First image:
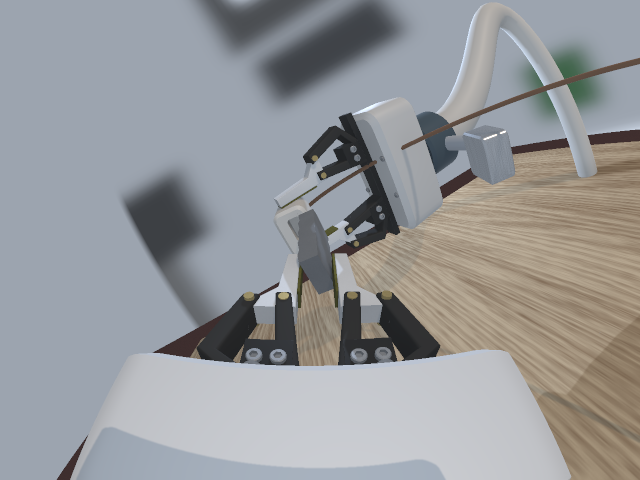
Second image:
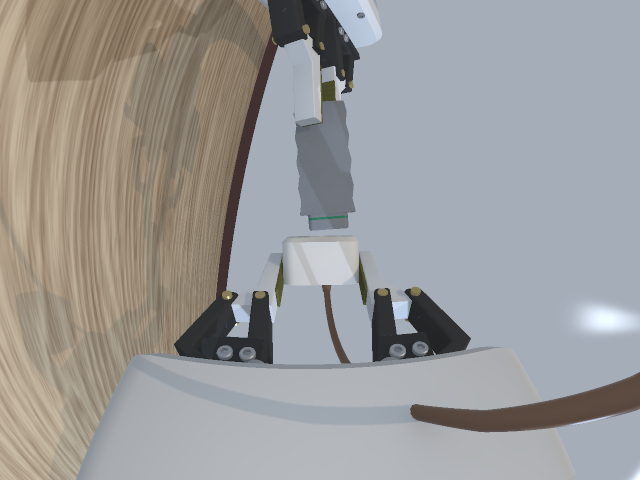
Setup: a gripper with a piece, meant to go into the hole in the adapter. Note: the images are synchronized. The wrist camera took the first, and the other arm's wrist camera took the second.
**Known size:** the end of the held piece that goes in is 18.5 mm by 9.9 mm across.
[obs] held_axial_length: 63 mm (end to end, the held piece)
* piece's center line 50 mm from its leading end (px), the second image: (321, 128)
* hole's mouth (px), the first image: (298, 228)
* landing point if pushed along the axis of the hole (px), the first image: (313, 220)
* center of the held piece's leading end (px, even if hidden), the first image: (313, 222)
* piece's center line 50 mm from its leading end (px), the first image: (316, 262)
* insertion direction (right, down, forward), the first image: [-0.01, -0.46, 0.89]
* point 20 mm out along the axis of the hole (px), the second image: (325, 198)
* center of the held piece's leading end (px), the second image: (328, 229)
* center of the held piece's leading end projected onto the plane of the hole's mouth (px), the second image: (329, 237)
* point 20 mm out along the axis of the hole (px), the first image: (296, 241)
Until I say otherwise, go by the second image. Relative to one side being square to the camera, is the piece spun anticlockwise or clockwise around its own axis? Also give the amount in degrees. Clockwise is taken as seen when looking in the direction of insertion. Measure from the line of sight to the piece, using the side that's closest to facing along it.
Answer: anticlockwise, 1°
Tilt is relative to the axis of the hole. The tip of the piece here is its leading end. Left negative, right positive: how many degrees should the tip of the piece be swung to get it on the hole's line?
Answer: -3°
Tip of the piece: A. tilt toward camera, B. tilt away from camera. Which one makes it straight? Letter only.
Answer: A
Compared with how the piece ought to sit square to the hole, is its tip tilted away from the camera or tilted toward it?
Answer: Away from the camera
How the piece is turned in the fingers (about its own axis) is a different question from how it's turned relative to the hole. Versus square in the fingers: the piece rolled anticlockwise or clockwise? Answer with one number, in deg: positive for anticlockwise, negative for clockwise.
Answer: 24
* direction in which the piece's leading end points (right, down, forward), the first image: [-0.06, -0.49, 0.87]
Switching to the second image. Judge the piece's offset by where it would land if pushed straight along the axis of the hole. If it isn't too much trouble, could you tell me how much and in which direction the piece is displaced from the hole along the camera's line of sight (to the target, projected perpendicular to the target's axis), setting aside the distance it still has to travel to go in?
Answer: 12.8 mm toward the camera
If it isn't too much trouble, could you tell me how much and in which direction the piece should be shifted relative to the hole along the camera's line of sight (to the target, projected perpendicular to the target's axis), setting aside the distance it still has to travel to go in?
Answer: 12.8 mm away from the camera
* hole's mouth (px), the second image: (325, 236)
